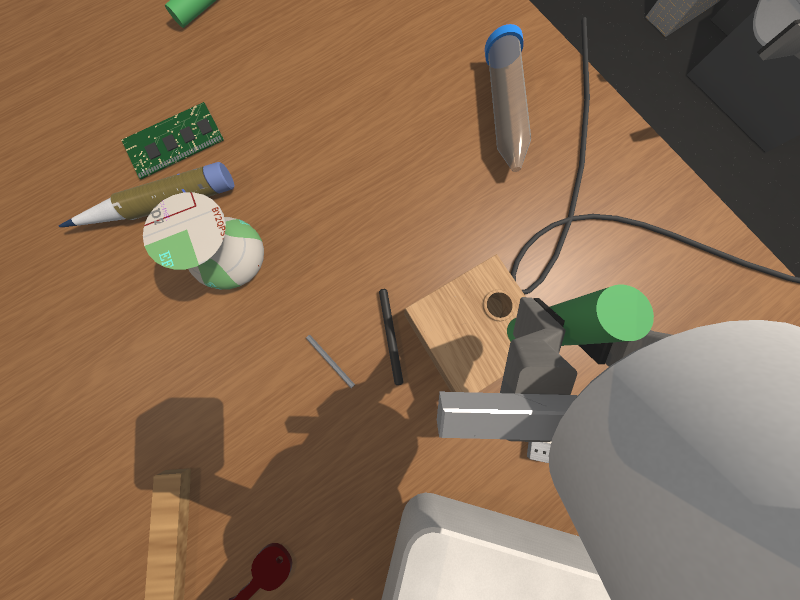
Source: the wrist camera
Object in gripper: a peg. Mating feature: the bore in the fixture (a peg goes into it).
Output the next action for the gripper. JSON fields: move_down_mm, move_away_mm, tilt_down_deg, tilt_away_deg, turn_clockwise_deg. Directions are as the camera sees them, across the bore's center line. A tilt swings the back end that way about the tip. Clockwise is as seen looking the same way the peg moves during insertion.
{"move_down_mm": -16.9, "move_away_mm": 5.9, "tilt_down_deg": 1, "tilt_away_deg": -1, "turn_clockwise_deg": 0}
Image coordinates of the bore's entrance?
(499, 304)
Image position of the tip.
(522, 332)
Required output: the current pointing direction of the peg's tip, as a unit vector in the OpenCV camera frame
[-0.02, 0.19, 0.98]
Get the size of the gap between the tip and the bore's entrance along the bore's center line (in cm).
3.1 cm
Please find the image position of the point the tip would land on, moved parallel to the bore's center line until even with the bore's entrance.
(499, 335)
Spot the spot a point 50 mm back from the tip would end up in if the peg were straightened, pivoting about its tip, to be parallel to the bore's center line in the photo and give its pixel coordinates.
(592, 322)
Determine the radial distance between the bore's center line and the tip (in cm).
1.8 cm
